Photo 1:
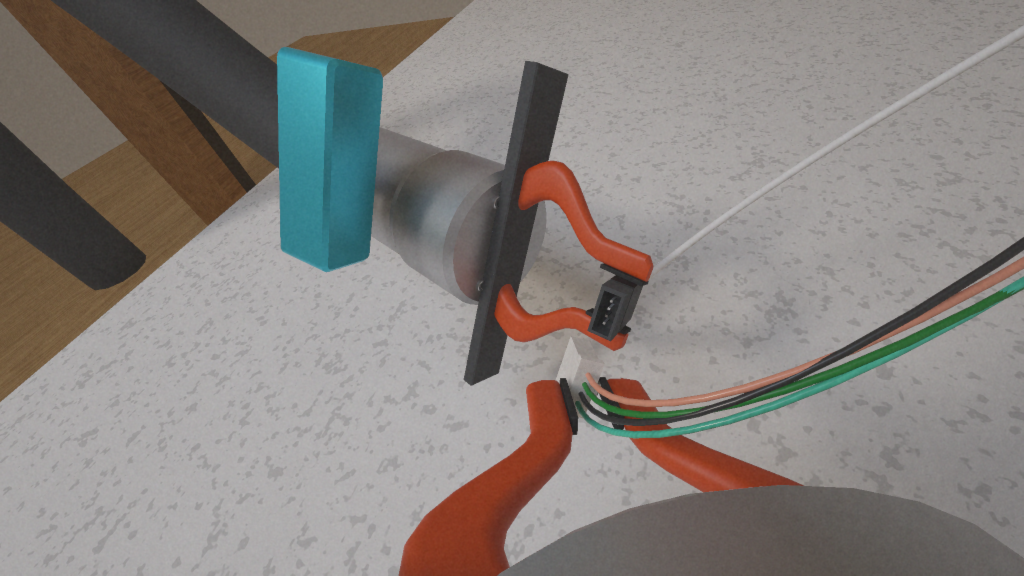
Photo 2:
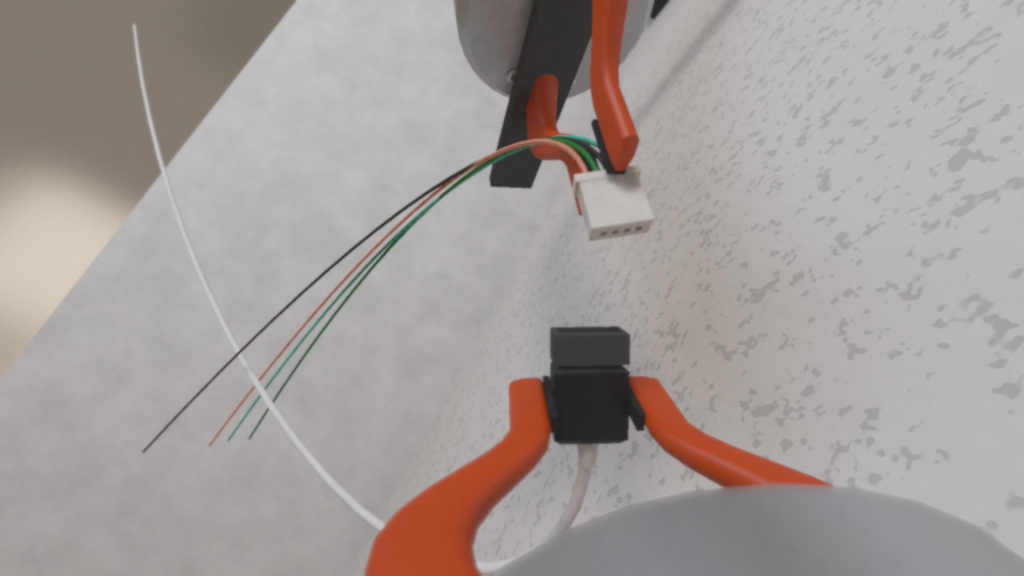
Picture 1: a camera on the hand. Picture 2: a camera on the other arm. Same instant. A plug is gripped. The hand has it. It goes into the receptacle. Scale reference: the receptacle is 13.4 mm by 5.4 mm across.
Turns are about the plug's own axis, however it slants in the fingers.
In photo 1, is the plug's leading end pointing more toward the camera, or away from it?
away
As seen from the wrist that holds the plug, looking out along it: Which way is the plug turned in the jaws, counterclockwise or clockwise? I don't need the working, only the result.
clockwise
